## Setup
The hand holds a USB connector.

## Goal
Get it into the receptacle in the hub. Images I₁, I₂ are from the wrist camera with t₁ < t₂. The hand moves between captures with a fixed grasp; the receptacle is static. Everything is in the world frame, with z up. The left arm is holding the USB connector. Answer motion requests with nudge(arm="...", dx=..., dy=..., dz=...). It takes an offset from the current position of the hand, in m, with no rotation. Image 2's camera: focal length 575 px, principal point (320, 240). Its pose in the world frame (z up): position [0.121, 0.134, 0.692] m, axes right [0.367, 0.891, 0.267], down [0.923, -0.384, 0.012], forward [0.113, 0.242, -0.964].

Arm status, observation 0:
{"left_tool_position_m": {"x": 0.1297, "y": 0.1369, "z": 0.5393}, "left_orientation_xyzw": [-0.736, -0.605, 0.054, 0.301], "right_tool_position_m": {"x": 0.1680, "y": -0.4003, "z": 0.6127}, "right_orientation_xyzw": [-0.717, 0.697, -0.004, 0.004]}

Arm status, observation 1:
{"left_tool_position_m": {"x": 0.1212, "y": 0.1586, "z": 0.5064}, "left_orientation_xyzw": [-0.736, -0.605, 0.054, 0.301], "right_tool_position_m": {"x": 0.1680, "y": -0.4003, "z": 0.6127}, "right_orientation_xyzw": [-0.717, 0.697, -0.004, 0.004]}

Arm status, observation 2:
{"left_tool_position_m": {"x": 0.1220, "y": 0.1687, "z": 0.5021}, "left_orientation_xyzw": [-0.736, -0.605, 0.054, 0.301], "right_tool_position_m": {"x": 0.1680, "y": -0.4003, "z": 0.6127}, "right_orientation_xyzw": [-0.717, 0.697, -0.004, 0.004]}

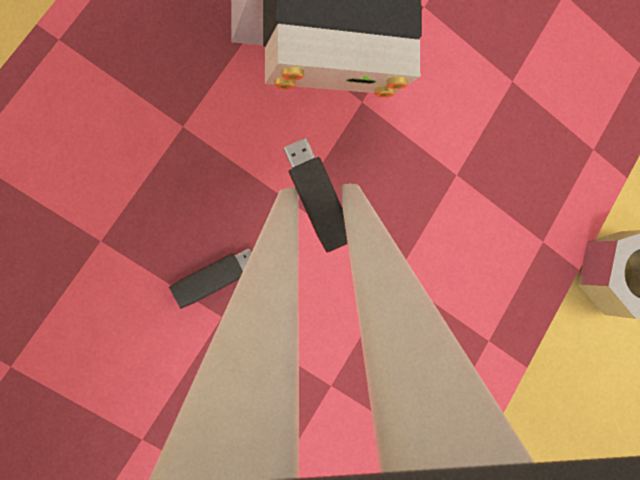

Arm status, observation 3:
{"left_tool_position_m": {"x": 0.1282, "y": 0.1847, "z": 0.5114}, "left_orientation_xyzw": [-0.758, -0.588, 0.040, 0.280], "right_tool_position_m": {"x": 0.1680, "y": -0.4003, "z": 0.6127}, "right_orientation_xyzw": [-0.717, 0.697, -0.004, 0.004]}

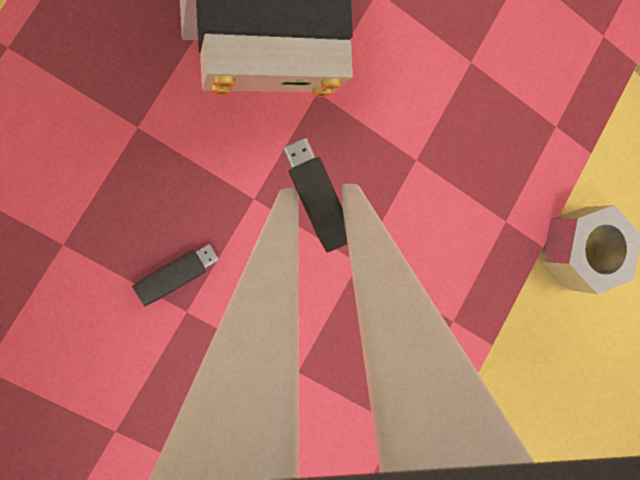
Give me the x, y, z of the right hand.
{"x": 0.1680, "y": -0.4003, "z": 0.6127}
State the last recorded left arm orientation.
[-0.758, -0.588, 0.040, 0.280]
